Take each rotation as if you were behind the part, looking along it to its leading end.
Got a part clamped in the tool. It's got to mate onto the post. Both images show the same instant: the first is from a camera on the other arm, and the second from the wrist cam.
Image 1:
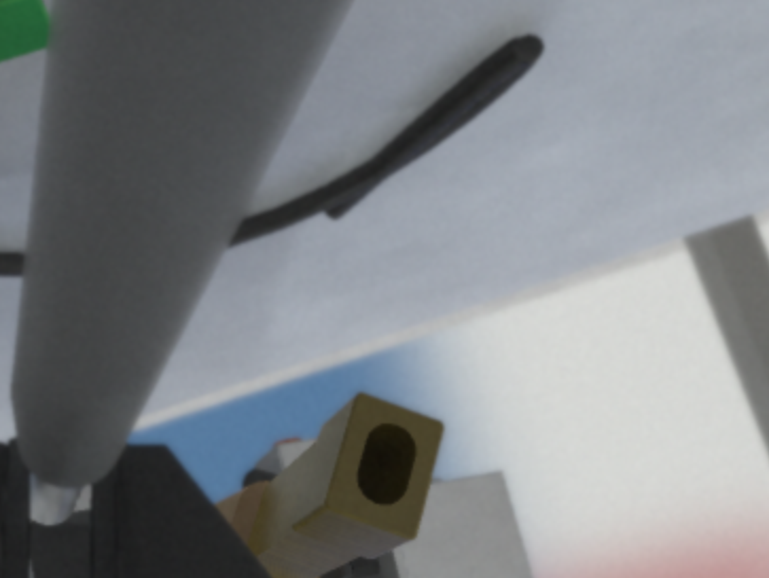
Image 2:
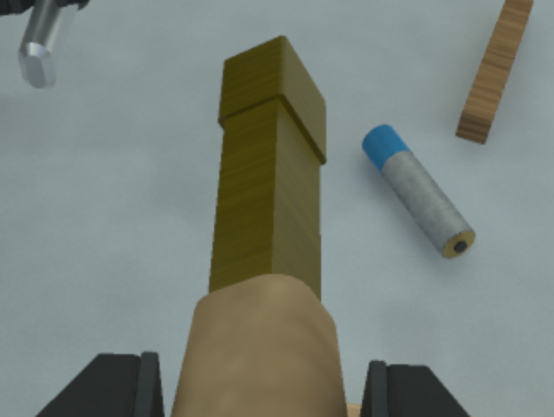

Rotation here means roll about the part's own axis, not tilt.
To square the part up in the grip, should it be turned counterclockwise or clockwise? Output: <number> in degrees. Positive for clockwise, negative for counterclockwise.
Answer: 30.2
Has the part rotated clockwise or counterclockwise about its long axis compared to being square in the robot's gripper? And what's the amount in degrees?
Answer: 30.2° counterclockwise
